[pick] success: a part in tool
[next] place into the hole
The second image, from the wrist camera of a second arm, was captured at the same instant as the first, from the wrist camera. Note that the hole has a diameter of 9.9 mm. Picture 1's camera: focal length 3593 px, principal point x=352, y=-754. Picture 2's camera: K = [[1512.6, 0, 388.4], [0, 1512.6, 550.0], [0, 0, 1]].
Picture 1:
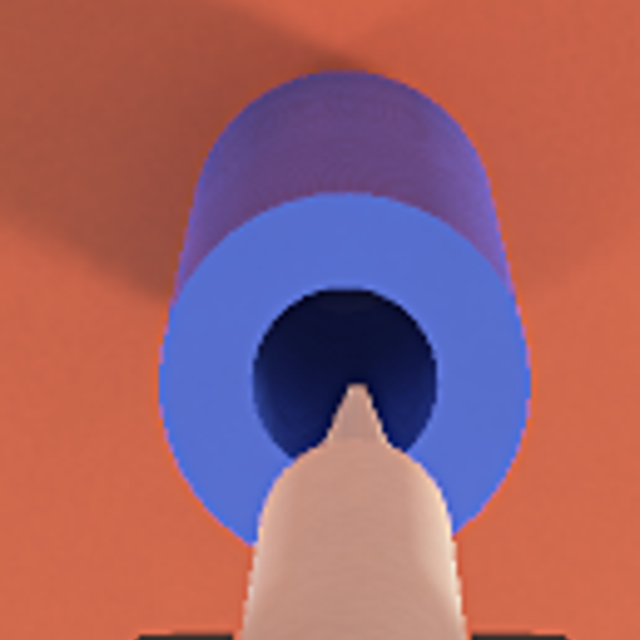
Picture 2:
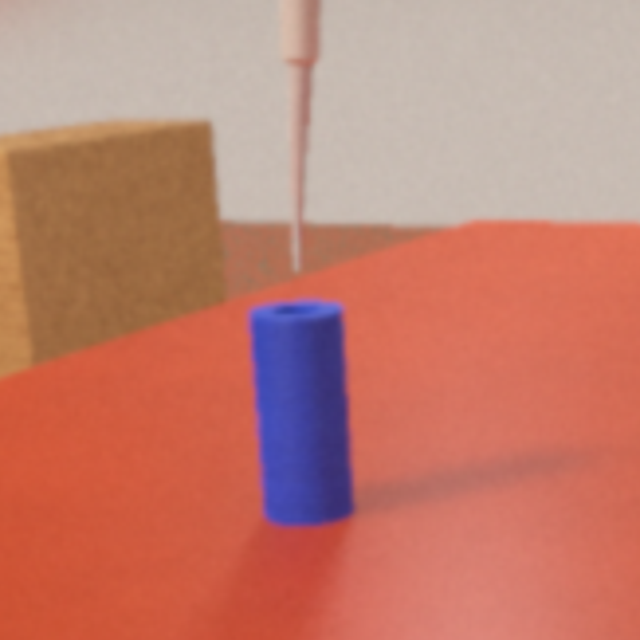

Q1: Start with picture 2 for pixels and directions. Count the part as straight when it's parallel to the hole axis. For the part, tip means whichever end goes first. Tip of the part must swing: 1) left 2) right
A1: 2
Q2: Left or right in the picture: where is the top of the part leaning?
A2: Right
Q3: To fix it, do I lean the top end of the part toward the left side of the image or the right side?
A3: Left side
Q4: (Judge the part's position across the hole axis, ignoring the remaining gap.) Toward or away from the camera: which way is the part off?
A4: Toward the camera
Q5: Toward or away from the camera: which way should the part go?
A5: Away from the camera
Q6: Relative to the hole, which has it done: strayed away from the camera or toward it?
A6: toward
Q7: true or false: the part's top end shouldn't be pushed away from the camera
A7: false
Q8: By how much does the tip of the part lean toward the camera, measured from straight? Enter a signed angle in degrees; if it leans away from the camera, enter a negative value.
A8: -3°
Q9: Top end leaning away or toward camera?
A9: toward
